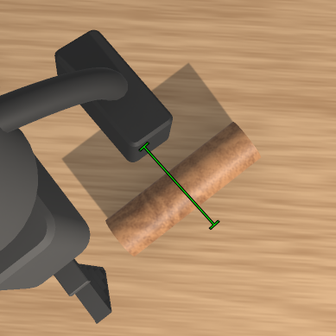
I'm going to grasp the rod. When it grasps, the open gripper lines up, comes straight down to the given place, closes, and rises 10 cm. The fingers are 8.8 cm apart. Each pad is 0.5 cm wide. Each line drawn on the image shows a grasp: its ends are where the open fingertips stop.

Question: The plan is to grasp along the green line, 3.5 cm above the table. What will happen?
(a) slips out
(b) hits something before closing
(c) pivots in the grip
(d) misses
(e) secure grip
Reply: a
